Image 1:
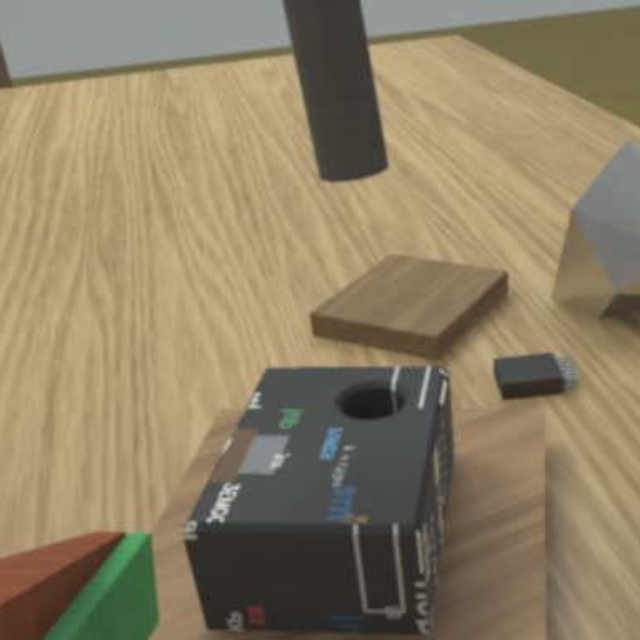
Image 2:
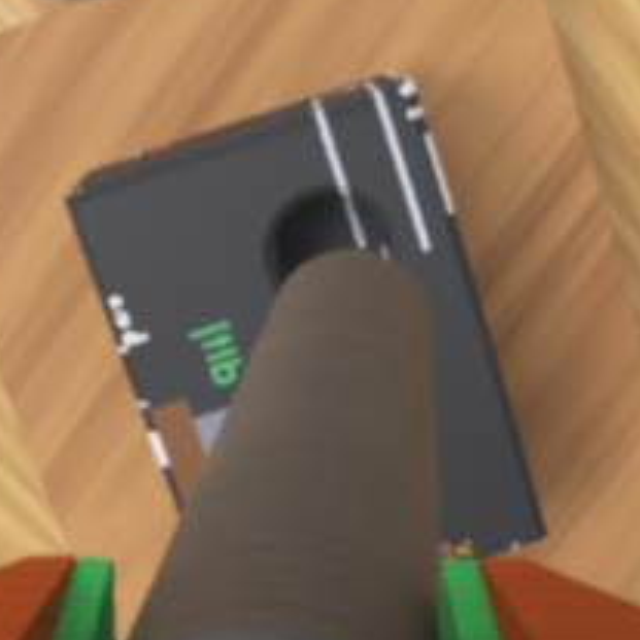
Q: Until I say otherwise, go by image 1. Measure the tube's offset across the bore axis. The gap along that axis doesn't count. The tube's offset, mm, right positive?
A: 2.0 mm

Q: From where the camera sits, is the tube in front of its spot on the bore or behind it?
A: behind

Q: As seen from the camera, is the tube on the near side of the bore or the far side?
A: far

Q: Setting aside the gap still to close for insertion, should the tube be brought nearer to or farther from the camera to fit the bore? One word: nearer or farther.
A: nearer

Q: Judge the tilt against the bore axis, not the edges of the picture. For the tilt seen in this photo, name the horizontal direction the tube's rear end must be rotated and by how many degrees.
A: Right, 5°

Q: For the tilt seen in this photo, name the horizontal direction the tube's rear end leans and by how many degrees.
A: Left, 5°

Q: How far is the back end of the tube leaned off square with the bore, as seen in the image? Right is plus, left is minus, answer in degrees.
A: -5°

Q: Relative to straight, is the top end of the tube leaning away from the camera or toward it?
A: It leans 3 degrees away from the camera.
